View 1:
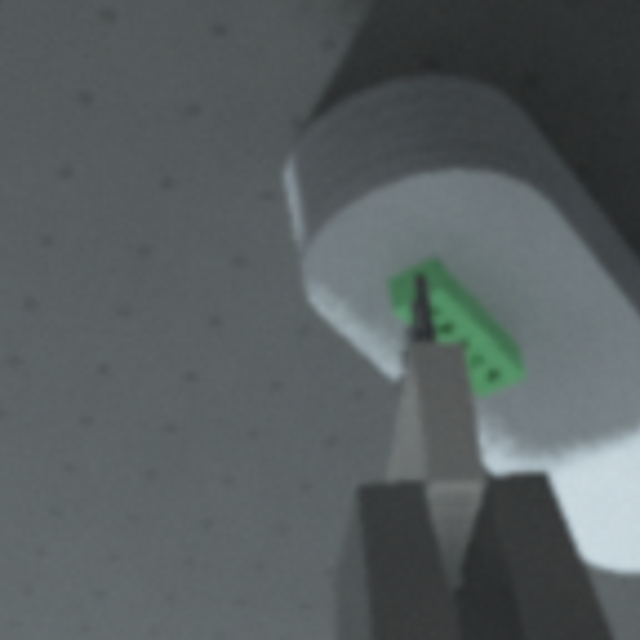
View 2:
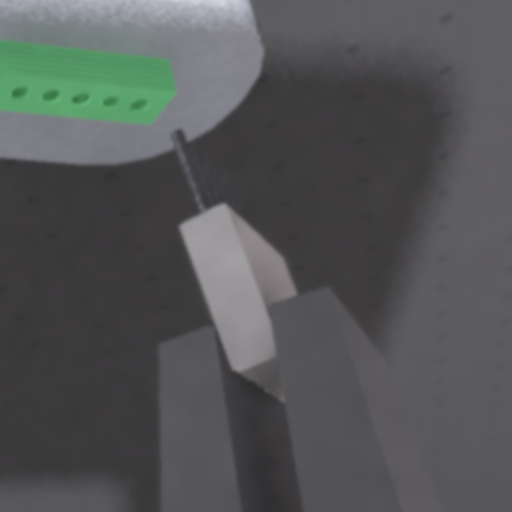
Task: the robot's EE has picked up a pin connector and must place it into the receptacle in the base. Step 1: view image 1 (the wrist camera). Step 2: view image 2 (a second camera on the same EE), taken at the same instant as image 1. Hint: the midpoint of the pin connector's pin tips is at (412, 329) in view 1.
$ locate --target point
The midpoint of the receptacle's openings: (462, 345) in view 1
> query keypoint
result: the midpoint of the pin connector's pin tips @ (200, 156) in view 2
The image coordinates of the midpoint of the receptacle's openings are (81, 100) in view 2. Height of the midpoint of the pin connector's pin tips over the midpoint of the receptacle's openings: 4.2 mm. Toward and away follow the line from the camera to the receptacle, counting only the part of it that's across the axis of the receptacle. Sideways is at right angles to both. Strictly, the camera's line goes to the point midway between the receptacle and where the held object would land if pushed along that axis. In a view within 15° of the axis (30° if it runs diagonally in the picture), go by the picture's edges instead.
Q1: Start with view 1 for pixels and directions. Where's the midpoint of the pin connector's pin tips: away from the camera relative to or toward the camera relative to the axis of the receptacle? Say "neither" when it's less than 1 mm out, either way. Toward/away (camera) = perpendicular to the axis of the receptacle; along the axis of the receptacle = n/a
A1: Toward
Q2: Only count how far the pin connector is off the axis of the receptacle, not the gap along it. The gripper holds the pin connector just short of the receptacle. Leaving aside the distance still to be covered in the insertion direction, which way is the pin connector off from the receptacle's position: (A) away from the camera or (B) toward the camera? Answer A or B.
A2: B
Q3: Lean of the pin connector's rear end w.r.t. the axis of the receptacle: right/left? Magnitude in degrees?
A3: 2° left
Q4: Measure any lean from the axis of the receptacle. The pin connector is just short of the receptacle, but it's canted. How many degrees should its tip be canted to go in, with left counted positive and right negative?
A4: +2°
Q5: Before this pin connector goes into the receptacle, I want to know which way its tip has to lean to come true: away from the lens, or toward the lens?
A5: Toward the lens
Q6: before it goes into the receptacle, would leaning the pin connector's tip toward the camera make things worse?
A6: no
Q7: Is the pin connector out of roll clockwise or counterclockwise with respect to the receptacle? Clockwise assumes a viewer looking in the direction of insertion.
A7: Clockwise
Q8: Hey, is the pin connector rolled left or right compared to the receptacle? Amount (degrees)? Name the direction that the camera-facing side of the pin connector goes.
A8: 37° right
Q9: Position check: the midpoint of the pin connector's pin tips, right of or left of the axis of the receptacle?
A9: Left
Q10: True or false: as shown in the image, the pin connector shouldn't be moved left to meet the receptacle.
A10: True
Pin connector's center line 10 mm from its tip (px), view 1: (427, 438)
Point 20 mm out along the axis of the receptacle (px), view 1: (510, 574)
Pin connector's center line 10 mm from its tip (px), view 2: (243, 269)
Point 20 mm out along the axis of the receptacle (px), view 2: (135, 333)
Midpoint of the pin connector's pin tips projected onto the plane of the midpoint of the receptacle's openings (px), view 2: (188, 111)
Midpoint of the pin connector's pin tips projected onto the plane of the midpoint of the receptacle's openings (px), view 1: (402, 284)
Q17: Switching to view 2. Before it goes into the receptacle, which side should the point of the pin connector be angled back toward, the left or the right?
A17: It should be angled back toward the right.
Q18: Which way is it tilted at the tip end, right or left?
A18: left
